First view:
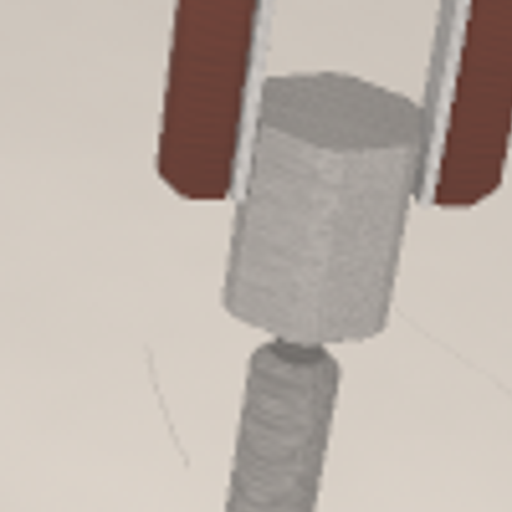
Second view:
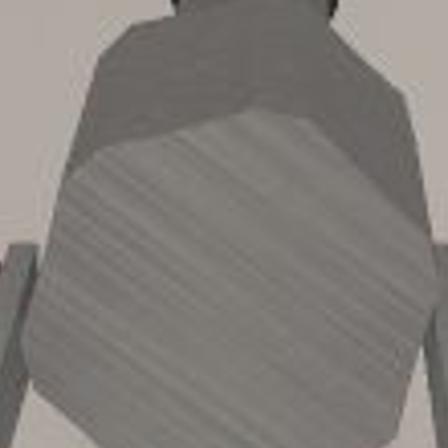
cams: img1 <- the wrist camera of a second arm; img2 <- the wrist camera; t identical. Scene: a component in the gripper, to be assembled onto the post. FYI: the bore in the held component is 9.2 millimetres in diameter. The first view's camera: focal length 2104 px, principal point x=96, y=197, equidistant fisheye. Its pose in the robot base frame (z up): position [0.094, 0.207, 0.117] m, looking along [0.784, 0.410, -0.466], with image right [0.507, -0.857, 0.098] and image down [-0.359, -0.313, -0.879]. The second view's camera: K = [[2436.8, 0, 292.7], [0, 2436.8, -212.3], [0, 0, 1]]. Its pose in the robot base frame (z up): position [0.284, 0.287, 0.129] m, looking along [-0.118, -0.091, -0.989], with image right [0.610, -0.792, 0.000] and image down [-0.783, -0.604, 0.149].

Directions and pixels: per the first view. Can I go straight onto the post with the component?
Yes. It's lined up and straight, so slide it straight on.
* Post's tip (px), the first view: x=297, y=350
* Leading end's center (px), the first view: x=305, y=301
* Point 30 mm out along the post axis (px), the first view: x=345, y=65
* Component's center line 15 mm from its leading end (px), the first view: x=328, y=160
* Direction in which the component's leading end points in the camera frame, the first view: [-0.10, 0.88, 0.47]
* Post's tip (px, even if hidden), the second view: x=245, y=126
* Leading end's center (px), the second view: x=240, y=159
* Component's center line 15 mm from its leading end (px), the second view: x=232, y=268
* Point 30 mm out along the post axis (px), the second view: x=229, y=356
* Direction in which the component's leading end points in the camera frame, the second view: [0.00, -0.15, 0.99]
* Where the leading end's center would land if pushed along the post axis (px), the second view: x=242, y=126
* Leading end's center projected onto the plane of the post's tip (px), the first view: x=296, y=350
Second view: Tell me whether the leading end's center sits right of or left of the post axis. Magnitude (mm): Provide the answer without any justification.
0.1 mm left
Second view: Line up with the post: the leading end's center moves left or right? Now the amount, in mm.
0.1 mm right
